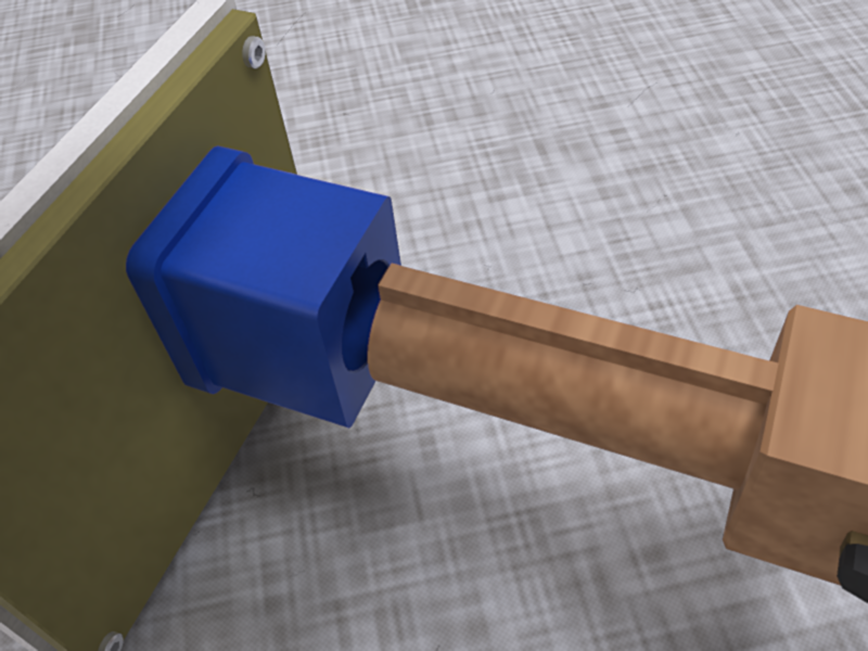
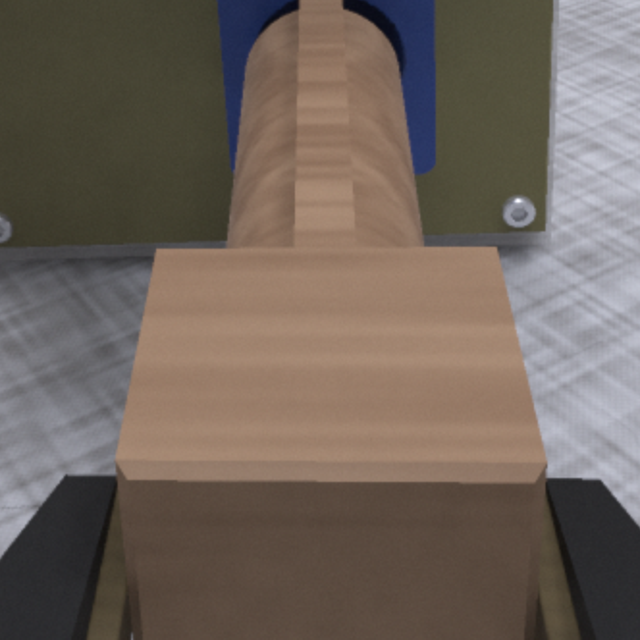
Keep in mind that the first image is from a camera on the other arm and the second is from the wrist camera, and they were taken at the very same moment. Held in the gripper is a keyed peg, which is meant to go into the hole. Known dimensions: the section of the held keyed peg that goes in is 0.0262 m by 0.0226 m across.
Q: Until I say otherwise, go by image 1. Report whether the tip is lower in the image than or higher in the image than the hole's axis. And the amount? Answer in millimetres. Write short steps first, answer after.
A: Tip at [392, 325], hole at [368, 316]
Gap along the axis ≈ 5.8 mm
Pushed straight in, it lands at [366, 318]
Its miss has a component of 2.6 px toward the bottom of the picture
Scale that way ≈ 5.03 px/mm
Offset = 2.6 / 5.03 = 0.5 mm
Answer: Lower, 0.5 mm
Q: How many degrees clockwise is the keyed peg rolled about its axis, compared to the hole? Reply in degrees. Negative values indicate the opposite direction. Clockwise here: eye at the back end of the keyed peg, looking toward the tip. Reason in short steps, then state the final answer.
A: Across its tip, its midline runs from [369, 368] to [415, 286]
Matched to the hole, that would run from [369, 369] to [415, 285]
So it's rolled about 2° clockwise
Answer: 2
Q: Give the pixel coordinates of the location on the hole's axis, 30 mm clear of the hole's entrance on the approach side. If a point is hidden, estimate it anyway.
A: [511, 356]
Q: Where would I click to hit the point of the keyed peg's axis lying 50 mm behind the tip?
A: [645, 396]
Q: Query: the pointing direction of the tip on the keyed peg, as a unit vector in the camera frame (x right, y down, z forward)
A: [-0.92, -0.26, 0.29]
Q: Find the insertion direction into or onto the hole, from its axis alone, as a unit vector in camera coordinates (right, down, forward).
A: [-0.92, -0.26, 0.29]
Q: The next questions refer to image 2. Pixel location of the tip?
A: [321, 77]
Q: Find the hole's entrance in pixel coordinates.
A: [328, 64]
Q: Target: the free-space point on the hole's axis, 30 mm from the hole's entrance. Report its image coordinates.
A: [330, 160]
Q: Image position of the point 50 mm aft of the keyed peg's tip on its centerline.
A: [325, 269]
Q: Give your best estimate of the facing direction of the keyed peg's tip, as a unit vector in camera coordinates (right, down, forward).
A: [0.06, -0.42, 0.91]
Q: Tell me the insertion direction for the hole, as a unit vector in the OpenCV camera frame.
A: [0.06, -0.42, 0.91]
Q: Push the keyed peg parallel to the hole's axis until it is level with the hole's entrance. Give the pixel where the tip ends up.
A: [321, 61]
